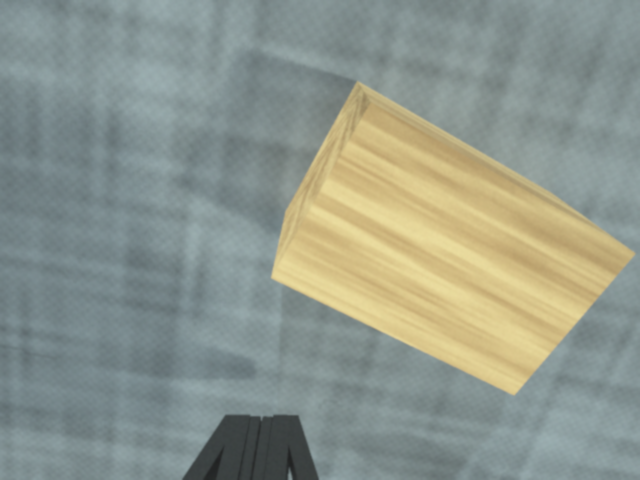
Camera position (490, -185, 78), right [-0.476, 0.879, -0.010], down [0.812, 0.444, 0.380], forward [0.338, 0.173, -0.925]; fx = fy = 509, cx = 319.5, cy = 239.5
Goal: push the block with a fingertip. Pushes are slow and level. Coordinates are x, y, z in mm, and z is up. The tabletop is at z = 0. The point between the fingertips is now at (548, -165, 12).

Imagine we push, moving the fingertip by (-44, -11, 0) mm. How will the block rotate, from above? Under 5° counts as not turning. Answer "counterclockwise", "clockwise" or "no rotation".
clockwise

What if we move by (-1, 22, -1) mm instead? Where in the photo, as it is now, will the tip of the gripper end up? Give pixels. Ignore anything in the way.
(376, 465)
